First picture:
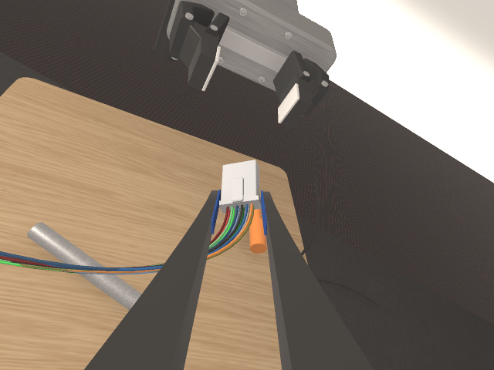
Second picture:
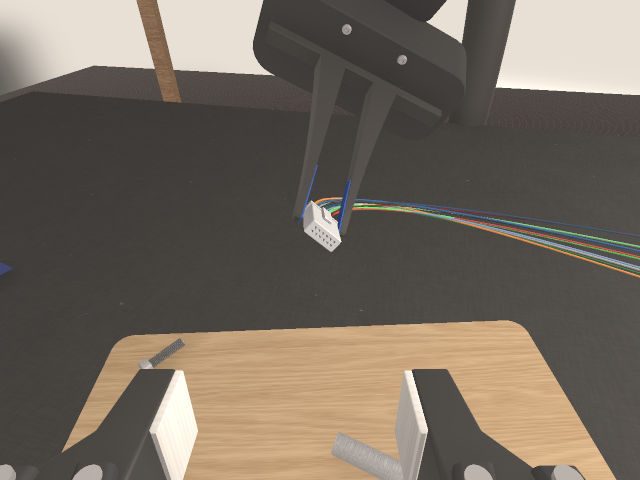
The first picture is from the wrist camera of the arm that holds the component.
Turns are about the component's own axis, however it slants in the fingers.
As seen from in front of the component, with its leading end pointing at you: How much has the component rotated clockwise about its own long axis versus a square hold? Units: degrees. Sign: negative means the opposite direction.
16.6
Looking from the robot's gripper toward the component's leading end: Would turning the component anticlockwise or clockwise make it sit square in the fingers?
Clockwise
